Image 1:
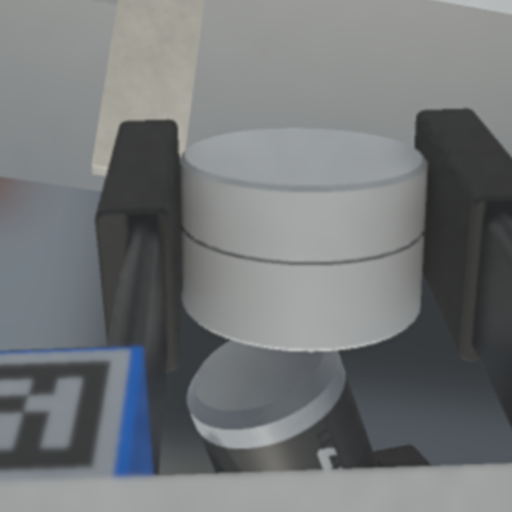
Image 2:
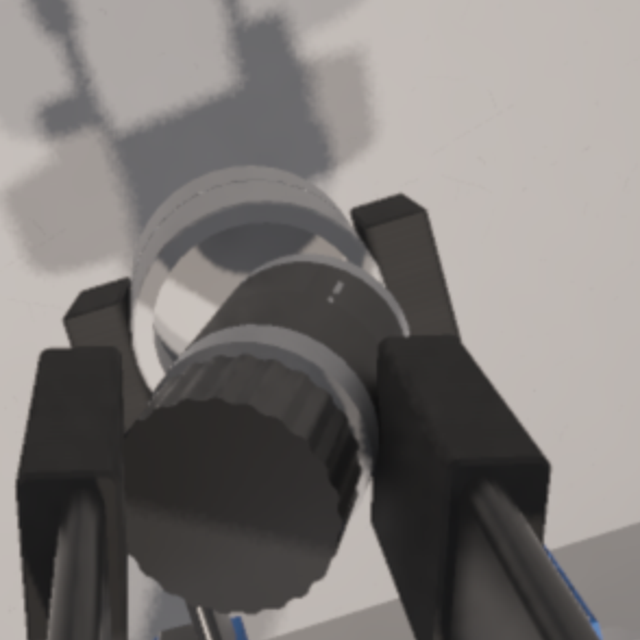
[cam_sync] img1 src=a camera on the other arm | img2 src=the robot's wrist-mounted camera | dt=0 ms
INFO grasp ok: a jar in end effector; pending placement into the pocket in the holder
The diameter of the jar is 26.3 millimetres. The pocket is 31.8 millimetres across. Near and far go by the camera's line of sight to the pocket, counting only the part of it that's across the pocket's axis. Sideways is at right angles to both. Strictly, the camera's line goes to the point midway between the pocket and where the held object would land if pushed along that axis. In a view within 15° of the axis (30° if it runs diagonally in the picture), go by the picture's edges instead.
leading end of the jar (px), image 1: x=258, y=365
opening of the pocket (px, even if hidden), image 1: x=299, y=297
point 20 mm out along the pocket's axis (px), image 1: x=297, y=410
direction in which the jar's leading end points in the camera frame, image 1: [-0.33, -0.90, -0.30]
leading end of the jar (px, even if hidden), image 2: x=315, y=341
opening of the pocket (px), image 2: x=260, y=327
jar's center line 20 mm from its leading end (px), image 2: x=283, y=398
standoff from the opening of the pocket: 11.8 mm
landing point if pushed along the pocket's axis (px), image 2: x=304, y=313
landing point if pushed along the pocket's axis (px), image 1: x=258, y=297

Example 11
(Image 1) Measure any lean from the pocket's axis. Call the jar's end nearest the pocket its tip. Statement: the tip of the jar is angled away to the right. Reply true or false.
false

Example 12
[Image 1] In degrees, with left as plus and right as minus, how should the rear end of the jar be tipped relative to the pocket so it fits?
+18°

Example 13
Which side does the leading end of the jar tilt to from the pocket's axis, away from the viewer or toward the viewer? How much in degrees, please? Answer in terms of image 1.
7 degrees toward

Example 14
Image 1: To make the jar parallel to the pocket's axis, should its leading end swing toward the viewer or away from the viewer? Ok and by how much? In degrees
7 degrees away
